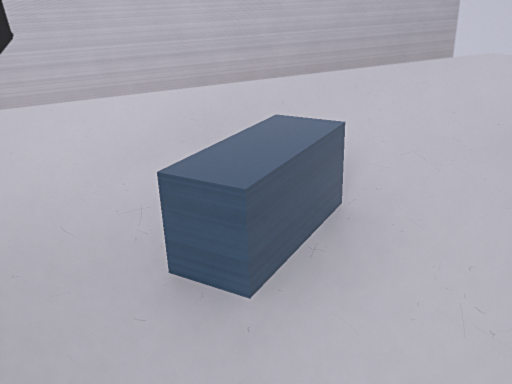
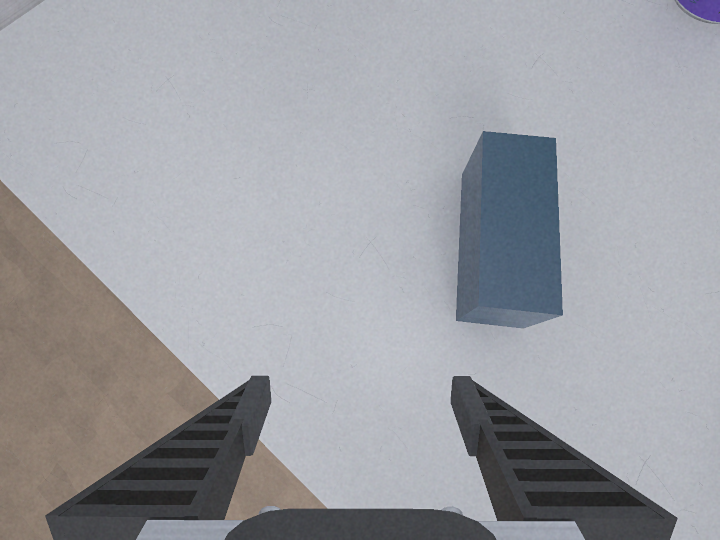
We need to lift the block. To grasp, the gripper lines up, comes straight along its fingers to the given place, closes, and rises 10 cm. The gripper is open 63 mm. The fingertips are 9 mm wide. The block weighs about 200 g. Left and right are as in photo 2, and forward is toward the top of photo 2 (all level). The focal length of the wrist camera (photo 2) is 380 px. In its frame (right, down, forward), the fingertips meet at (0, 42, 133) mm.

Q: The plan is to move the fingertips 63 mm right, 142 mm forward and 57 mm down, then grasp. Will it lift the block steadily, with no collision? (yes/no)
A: no

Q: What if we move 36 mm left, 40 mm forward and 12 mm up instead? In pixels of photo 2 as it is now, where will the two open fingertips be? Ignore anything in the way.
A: (167, 268) and (347, 269)

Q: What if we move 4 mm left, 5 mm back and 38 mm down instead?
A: (280, 399) and (423, 399)

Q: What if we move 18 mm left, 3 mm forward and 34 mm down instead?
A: (246, 381) and (390, 381)

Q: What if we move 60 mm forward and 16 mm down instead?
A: (288, 244) and (433, 244)

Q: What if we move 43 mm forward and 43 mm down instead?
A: (296, 296) and (425, 296)

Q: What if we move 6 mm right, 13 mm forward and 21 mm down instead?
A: (298, 354) and (451, 354)
